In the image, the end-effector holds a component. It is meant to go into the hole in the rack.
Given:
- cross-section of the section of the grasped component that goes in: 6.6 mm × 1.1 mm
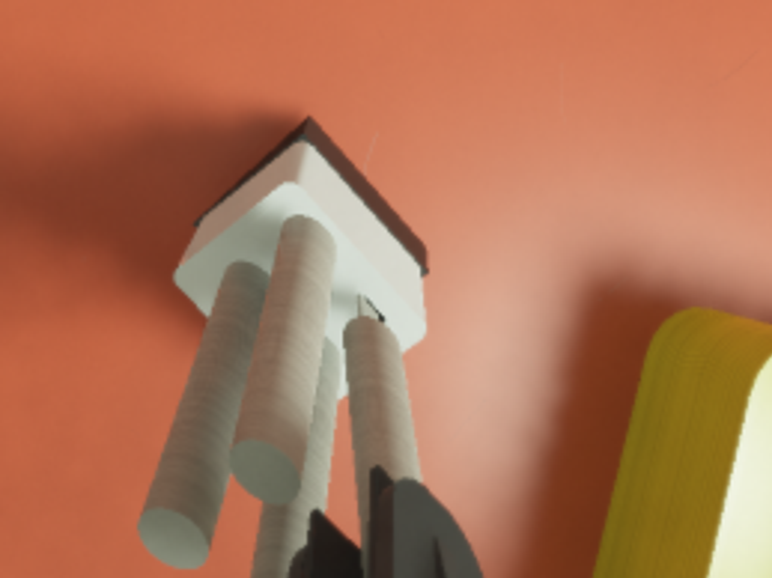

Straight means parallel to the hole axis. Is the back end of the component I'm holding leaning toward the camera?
Yes.
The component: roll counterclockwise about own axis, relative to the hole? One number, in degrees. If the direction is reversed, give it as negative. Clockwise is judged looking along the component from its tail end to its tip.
-3
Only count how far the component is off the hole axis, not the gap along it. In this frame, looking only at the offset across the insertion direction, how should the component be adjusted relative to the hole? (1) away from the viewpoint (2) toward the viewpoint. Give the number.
1
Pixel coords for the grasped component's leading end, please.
(367, 305)
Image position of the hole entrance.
(372, 310)
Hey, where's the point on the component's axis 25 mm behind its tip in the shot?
(374, 366)
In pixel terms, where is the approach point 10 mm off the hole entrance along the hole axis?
(371, 335)
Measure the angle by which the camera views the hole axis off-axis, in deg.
27
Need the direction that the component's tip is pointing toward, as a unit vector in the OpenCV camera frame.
[-0.06, -0.23, 0.97]
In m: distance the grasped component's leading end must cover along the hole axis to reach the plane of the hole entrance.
0.0002 m
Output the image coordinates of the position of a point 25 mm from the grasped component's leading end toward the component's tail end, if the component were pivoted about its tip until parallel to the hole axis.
(365, 373)
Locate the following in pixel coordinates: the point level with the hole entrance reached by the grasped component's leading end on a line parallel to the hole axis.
(367, 305)
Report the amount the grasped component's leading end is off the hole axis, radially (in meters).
0.0015
